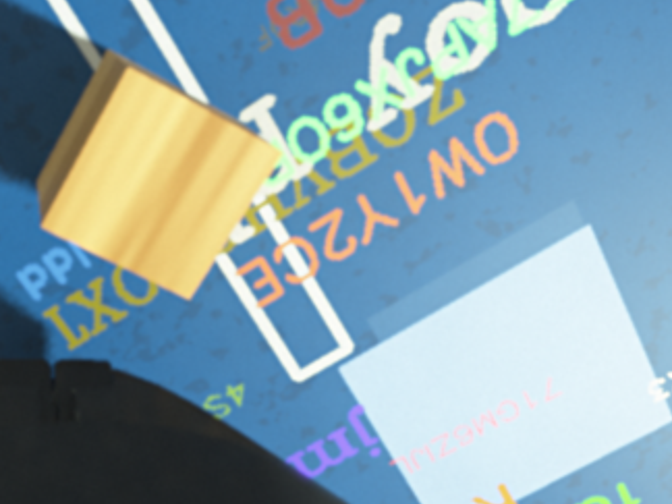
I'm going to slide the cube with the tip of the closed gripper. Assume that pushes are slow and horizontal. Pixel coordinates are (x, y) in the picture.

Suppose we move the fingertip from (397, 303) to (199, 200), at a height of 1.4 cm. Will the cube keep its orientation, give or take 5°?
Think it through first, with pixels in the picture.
In the picture, it goes mostly left.
The center of mass is at (146, 168). Projected to the push's height, it's at (151, 176).
The push's line passes through the center of mass.
Pushing left, through the center of mass, slides it with almost no turn.
Answer: Yes.
